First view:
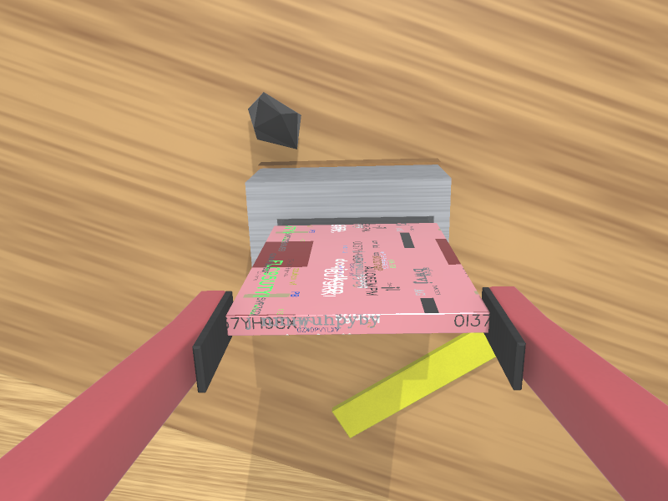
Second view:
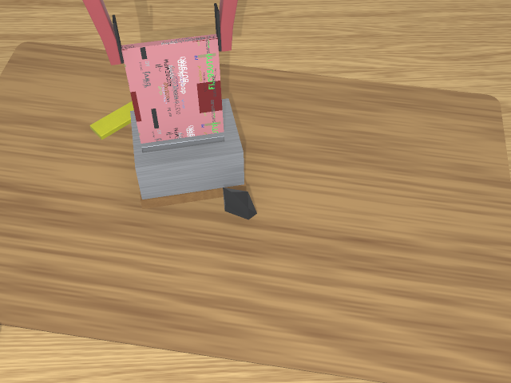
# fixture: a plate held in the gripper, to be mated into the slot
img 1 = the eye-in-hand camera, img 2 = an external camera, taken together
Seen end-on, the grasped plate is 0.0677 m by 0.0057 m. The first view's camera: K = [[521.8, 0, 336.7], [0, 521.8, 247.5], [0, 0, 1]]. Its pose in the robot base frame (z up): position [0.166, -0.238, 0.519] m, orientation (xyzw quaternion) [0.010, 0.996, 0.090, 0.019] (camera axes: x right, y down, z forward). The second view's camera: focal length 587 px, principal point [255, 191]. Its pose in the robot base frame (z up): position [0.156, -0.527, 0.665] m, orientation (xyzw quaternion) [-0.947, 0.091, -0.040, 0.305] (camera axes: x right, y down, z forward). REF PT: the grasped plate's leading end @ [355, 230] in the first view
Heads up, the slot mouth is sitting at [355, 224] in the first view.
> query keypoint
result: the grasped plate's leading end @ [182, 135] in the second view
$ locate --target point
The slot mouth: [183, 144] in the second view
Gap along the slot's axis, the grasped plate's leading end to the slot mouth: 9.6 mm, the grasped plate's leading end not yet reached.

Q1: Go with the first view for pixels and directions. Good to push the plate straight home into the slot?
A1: Yes. It's lined up and straight, so guide it straight in.
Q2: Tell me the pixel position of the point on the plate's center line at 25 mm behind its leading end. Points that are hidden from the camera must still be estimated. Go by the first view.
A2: [355, 249]
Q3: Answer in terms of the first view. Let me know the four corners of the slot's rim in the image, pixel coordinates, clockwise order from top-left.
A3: [277, 219], [433, 216], [433, 230], [277, 232]
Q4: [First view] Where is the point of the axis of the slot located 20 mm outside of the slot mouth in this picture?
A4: [355, 237]
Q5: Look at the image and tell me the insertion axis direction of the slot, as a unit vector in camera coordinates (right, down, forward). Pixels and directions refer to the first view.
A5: [0.03, -0.31, 0.95]
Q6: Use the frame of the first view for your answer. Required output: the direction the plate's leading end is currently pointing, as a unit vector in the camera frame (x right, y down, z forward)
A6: [0.03, -0.30, 0.95]
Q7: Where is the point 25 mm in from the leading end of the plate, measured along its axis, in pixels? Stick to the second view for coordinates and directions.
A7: [179, 111]
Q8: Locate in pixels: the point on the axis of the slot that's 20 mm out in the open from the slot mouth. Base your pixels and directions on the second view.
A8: [181, 125]
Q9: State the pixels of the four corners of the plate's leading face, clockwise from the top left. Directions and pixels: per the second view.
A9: [140, 139], [222, 127], [223, 132], [140, 143]
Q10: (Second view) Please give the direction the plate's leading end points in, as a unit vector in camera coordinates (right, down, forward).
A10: [0.01, 0.68, 0.73]
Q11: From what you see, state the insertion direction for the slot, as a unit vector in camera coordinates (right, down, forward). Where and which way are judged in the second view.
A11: [0.01, 0.68, 0.73]
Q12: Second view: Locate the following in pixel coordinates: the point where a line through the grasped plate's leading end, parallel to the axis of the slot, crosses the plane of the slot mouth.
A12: [183, 144]
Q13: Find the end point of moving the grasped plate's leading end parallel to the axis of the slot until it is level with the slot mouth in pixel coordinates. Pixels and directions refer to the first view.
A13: [355, 224]
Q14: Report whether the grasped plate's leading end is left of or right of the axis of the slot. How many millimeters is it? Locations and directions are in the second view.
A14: 0.0 mm
